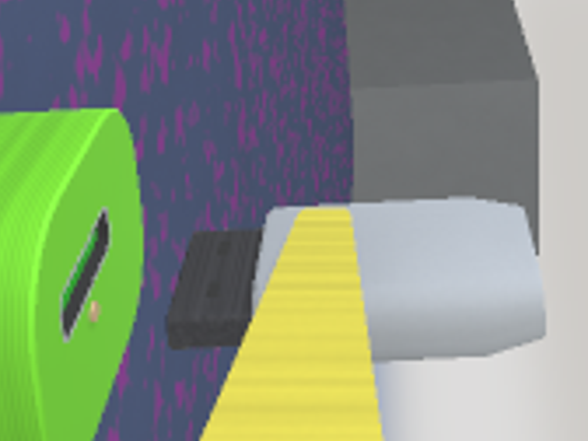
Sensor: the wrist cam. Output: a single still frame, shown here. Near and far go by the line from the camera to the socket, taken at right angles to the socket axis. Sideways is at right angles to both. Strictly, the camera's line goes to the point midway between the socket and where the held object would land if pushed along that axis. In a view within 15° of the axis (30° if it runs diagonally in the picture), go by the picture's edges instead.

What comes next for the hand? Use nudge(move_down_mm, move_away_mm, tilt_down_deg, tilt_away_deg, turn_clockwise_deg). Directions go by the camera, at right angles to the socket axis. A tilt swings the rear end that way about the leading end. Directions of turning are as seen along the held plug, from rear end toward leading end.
nudge(-2.2, -8.3, 0, 0, 0)
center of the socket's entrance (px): [86, 269]
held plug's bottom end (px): [181, 287]
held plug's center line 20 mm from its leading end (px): [362, 277]
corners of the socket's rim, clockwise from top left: [105, 206], [110, 241], [65, 343], [59, 302]
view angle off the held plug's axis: 78 degrees
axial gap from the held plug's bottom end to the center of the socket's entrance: 8 mm
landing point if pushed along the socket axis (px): [108, 291]
